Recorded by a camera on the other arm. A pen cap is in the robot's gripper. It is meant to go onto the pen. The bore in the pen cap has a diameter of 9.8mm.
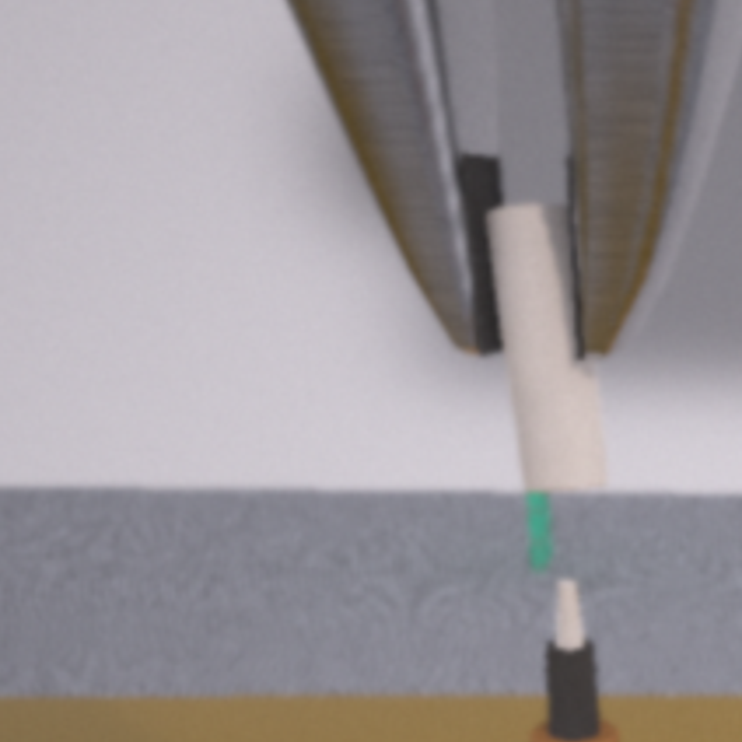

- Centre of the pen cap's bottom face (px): [566, 487]
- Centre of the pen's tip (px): [566, 582]
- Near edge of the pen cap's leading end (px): [566, 489]
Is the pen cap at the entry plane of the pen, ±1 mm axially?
No
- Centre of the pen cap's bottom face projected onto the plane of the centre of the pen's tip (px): [571, 579]
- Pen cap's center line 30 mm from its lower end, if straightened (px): [555, 271]
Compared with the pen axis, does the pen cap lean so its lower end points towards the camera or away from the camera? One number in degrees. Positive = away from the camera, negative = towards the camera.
-7
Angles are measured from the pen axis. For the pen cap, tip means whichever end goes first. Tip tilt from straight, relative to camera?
7° toward the camera.
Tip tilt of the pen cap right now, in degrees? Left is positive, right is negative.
-4°
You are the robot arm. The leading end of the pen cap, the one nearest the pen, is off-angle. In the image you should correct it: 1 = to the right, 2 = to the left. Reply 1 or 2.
2
